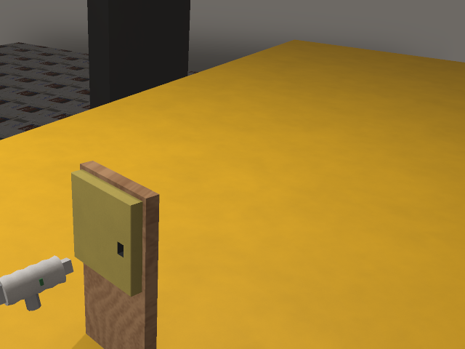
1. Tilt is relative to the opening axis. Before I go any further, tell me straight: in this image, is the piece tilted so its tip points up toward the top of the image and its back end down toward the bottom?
Yes

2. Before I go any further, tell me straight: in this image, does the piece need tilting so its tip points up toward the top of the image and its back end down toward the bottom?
No

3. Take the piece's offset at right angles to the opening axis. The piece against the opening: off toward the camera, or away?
away

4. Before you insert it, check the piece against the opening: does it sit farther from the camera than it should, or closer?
Farther

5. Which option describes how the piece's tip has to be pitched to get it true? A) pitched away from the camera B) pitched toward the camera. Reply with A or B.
A

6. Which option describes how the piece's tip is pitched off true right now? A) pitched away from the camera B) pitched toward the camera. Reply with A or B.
B
